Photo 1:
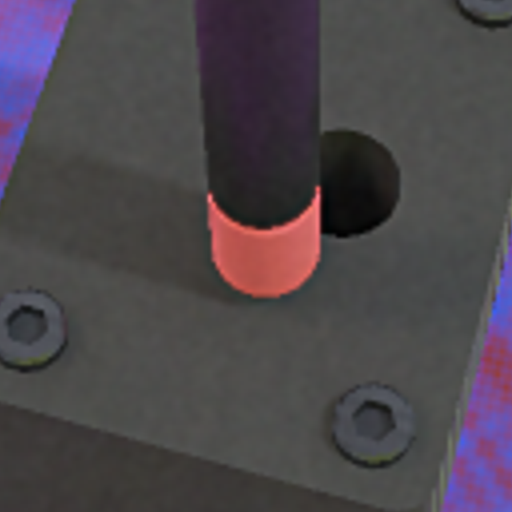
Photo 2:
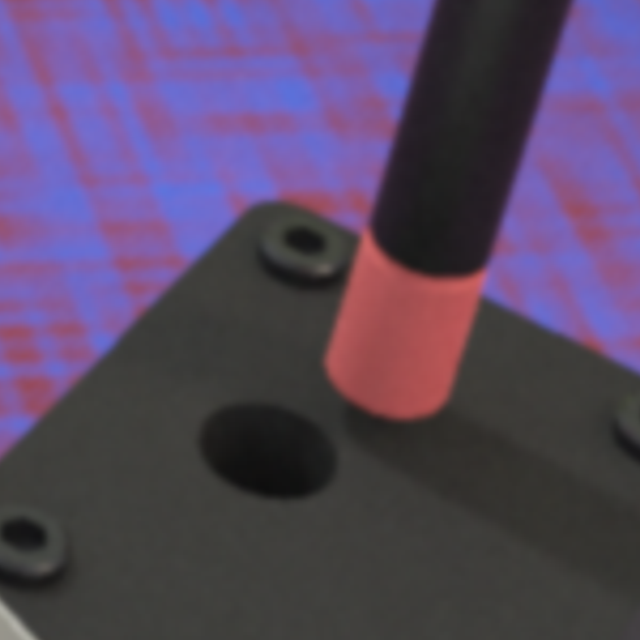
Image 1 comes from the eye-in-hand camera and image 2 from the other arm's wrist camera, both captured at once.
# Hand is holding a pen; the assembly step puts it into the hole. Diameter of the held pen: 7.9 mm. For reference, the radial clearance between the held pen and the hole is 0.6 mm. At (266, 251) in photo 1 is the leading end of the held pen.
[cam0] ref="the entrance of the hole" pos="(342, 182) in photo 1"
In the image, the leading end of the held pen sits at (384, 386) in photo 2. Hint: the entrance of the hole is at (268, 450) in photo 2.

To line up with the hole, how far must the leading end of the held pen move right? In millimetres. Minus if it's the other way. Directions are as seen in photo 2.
-6.1
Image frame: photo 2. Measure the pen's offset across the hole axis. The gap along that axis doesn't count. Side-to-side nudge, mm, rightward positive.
-6.1 mm
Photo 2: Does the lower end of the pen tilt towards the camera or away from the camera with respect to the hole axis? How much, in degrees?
Away, 0.2°
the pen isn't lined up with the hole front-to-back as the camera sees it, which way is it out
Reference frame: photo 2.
back, away from the camera
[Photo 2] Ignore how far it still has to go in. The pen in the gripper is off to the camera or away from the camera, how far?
Away from the camera, 6.5 mm.
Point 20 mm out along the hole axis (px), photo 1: (353, 60)
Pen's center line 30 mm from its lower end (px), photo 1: (259, 63)
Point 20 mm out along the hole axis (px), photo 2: (327, 207)
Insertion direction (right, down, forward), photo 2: [-0.10, 0.85, 0.52]
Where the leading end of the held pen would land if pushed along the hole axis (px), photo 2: (377, 412)
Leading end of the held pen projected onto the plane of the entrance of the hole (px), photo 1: (265, 264)
